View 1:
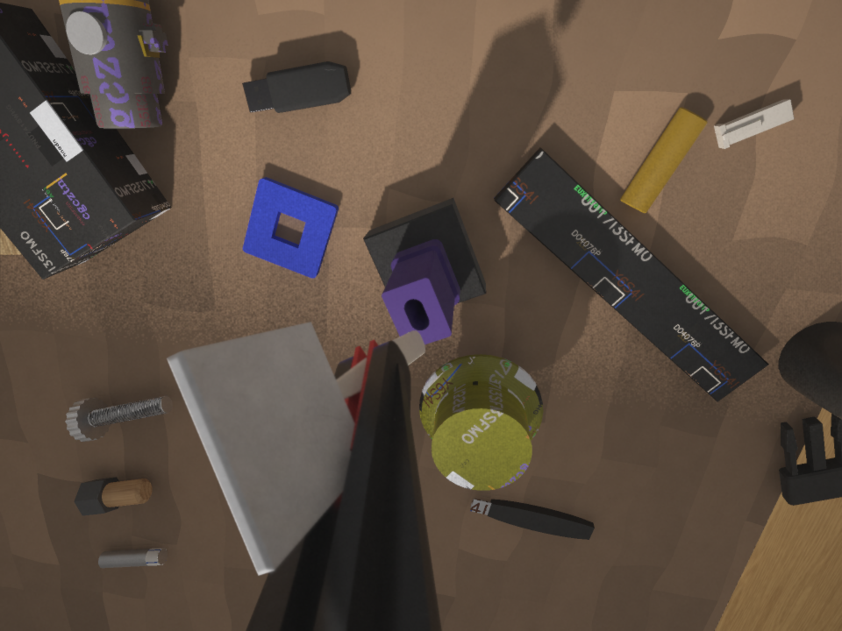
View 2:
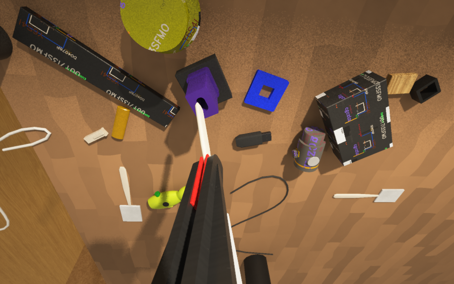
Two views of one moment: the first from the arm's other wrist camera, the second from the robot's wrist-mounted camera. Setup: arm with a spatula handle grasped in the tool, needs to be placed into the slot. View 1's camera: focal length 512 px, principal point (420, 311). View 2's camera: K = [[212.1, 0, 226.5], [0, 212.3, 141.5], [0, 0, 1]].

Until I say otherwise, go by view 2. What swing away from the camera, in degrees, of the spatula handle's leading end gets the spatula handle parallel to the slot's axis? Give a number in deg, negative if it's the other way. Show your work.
Leading end at (198, 104)
30 mm back along its center line: (203, 135)
If it were straight, that would be at (196, 125)
The difference has a component of 11.2 px further from the camera
At about 1.29 px/mm, that's 11.2 / 1.29 = 8.7 mm
Its rear end leans asin(8.7 / 30) = 17° that way, so its leading end points nearer to the camera
So: 17
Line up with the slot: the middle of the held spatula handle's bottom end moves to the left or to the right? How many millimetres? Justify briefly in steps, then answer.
Leading end at (198, 104), slot at (202, 104)
Gap along the axis ≈ 10.9 mm
Pushed straight in, it lands at (198, 98)
Its miss has a component of 3.8 px to the left
Scale that way ≈ 1.26 px/mm
Offset = 3.8 / 1.26 = 3.0 mm
So: right, 3.0 mm
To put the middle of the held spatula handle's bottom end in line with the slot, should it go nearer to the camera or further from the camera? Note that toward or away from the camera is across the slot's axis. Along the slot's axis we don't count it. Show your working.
View 2: leading end at (198, 104), slot at (202, 104)
View 1: leading end at (420, 340), slot at (416, 314)
Let g be the gap along the axis, d the offset away from view 2's camera, and s the offset to the right in view 2
s ≈ -3.0 mm
In view 2 it looks 0.3 mm out along the axis: 0.43 g + 0.9 d + 0.02 s = 0.3
In view 1 it looks 8.5 mm out along the axis: 0.4 g - 0.91 d + 0.09 s = 8.5
Solving: g = 10.9 mm, d = -4.8 mm
So: further
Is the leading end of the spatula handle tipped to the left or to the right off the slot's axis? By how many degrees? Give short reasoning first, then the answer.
Leading end at (198, 104)
30 mm back along its center line: (203, 135)
If it were straight, that would be at (196, 125)
The difference has a component of 7.5 px to the right
At about 1.54 px/mm, that's 7.5 / 1.54 = 4.9 mm
Its rear end leans asin(4.9 / 30) = 9° that way, so its leading end points to the left
So: left, 9°
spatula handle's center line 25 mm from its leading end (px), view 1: (402, 351)
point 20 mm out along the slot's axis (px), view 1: (410, 338)
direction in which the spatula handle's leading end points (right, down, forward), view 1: [0.21, -0.07, 0.97]
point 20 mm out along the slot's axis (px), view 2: (201, 116)
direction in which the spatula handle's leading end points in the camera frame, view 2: [-0.19, -0.79, 0.58]
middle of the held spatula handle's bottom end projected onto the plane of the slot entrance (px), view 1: (423, 327)
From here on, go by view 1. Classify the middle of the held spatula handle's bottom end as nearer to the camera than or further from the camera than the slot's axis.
further
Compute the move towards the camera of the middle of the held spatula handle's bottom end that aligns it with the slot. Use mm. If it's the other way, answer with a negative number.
4.5
